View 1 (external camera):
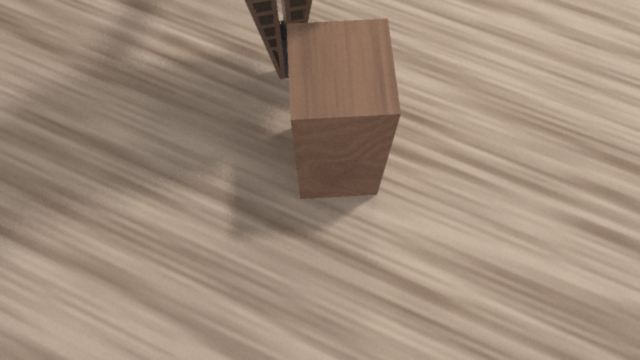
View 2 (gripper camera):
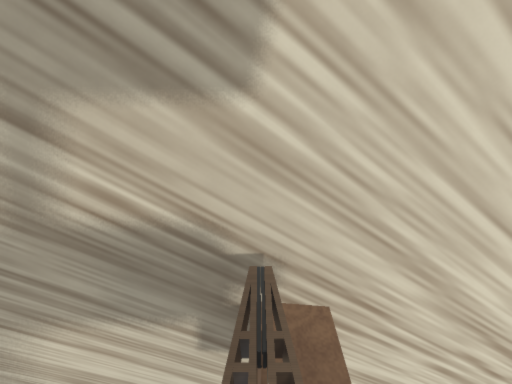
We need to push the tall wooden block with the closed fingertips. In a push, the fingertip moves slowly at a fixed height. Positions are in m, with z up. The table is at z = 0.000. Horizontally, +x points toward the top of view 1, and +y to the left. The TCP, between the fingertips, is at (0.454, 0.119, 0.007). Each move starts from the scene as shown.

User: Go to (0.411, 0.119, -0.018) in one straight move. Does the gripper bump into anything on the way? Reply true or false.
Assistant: true

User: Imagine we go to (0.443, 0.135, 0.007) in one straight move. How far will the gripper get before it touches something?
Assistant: All the way
